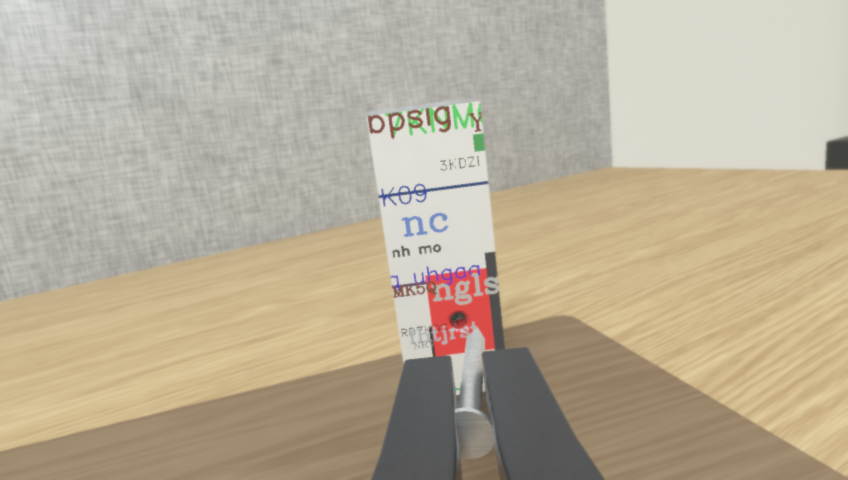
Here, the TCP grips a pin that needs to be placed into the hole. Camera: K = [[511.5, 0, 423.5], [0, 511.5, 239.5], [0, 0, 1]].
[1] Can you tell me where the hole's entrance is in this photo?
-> (458, 321)
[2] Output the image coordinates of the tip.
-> (477, 328)
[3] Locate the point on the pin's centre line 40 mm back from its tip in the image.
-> (466, 433)
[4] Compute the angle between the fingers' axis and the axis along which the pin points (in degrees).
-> 7 degrees
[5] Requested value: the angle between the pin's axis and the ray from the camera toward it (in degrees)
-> 26 degrees
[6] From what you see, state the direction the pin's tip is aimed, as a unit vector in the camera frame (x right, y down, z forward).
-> [0.14, -0.28, 0.95]
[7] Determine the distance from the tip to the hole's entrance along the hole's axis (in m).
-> 0.0085 m
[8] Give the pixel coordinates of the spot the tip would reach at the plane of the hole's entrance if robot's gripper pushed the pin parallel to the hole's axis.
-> (473, 316)
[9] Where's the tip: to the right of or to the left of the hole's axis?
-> Right
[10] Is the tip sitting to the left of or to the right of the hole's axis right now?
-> Right
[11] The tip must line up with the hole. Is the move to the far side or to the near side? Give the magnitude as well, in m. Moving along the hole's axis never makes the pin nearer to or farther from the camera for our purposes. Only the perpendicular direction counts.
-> Far side, 0.0005 m
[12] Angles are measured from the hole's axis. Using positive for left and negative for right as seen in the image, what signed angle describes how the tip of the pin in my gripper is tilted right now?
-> -10°
